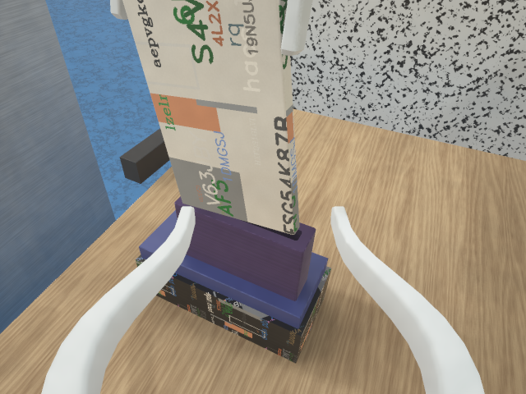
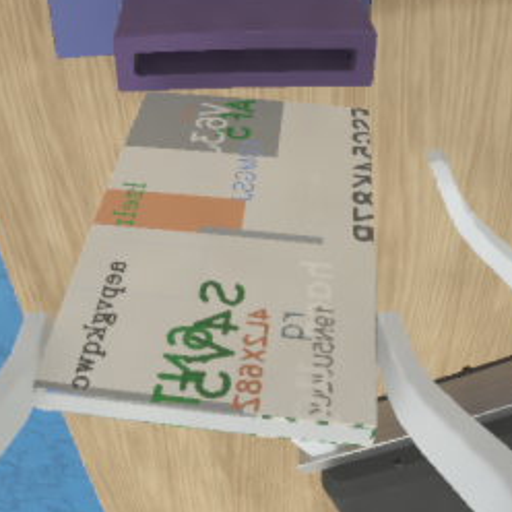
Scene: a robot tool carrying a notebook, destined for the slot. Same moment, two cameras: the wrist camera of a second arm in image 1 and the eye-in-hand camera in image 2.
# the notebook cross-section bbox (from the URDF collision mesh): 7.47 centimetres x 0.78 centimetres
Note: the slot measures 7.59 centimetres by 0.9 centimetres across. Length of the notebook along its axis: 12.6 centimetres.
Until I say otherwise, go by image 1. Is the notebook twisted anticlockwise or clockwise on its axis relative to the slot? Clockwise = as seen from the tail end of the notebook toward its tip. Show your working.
Across its tip, its midline runs from (185, 199) to (297, 230)
Matched to the slot, that would run from (184, 200) to (298, 229)
So it's rolled about 2° clockwise
So: Clockwise
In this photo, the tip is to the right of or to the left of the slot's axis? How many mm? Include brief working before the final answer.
Tip at (237, 214), slot at (243, 215)
Gap along the axis ≈ 12.1 mm
Pushed straight in, it lands at (237, 228)
Its miss has a component of 5.5 px to the left
Scale that way ≈ 1.66 px/mm
Offset = 5.5 / 1.66 = 3.3 mm
So: 3.3 mm left
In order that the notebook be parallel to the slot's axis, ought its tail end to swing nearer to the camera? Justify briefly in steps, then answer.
If it were straight, the notebook would be seen about 46° from end-on
It's seen about 50° from end-on
Its tail end leans 50 - 46 = 4° further from the camera, so its tip points nearer to the camera
So: Yes
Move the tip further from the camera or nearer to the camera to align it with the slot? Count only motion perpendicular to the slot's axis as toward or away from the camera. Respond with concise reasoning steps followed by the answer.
Image 1: tip at (237, 214), slot at (243, 215)
Image 2: tip at (256, 108), slot at (245, 60)
Let g be the gap along the axis, d the offset away from image 1's camera, and s the offset to the right in image 1
s ≈ -3.3 mm
In image 1 it looks 0.5 mm out along the axis: 0.72 g + 0.7 d + 0.01 s = 0.5
In image 2 it looks 16.2 mm out along the axis: 0.46 g - 0.81 d - 0.37 s = 16.2
Solving: g = 12.1 mm, d = -11.6 mm
So: Further
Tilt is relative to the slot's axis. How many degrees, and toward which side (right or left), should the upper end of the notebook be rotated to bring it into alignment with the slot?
7° to the right
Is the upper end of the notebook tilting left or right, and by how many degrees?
Left, 7 degrees
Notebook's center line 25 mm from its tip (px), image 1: (230, 178)
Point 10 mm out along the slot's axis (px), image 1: (242, 203)
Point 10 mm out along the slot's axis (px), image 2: (247, 74)
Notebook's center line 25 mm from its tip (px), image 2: (248, 150)
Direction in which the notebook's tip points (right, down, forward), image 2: [0.14, -0.70, 0.70]
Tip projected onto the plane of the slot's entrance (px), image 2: (254, 90)
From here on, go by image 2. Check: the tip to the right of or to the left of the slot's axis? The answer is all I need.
Right
